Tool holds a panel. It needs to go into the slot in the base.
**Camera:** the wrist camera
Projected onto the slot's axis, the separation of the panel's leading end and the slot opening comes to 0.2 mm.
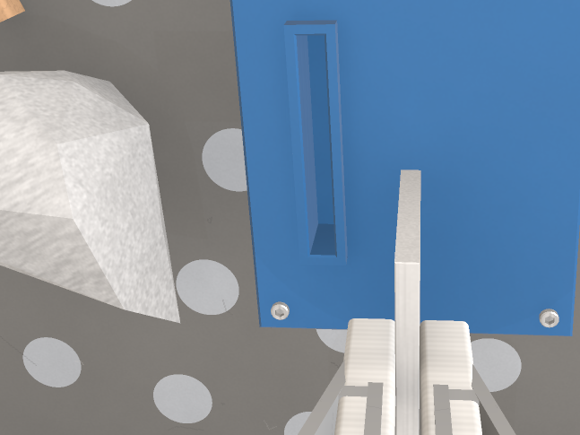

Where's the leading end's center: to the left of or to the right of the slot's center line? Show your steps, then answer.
Leading end at (410, 270), slot at (316, 151)
Gap along the axis ≈ 0.2 mm
Pushed straight in, it lands at (410, 270)
Its miss has a component of 111.3 px to the right
Scale that way ≈ 4.71 px/mm
Offset = 111.3 / 4.71 = 23.6 mm
=> right
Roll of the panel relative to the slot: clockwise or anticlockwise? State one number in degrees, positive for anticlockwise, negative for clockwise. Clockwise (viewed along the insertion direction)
-1
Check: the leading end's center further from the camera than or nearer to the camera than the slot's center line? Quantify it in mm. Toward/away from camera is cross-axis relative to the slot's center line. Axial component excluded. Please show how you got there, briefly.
Leading end at (410, 270), slot at (316, 151)
Gap along the axis ≈ 0.2 mm
Pushed straight in, it lands at (410, 270)
Its miss has a component of 101.6 px further from the camera
Scale that way ≈ 4.18 px/mm
Offset = 101.6 / 4.18 = 24.3 mm
=> further, 24.3 mm
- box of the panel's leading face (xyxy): [400, 169, 420, 362]
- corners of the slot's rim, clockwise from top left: (295, 36), (324, 35), (335, 256), (309, 255)
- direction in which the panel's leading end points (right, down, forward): [0.10, -0.33, 0.94]
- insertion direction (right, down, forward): [0.10, -0.33, 0.94]
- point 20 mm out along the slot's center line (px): (301, 195)
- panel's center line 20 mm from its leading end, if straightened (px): (408, 327)
